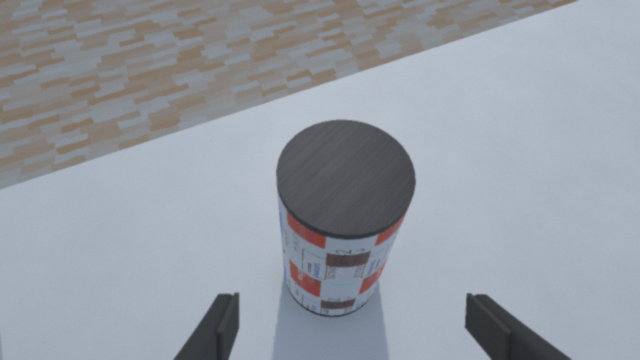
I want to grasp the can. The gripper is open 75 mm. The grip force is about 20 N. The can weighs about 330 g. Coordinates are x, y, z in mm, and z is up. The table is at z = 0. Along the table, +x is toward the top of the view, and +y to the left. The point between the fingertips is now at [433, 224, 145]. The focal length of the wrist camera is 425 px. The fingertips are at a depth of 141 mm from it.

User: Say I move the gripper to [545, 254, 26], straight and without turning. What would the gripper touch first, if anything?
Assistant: The can

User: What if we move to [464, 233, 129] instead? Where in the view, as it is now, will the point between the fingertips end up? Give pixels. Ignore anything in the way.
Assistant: [323, 246]

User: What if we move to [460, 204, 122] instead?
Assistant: [394, 261]
